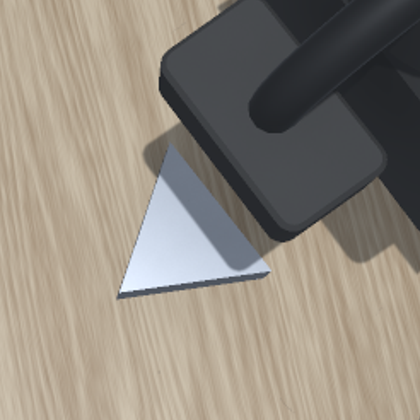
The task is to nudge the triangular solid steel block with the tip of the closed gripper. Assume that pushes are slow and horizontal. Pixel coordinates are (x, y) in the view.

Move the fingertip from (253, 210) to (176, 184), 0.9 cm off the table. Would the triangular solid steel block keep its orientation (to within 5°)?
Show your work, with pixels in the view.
In the view, it goes mostly left.
The center of mass is at (184, 238).
The push's line passes above the center of mass.
Pushing left, above the center of mass, turns it counterclockwise.
Answer: No.
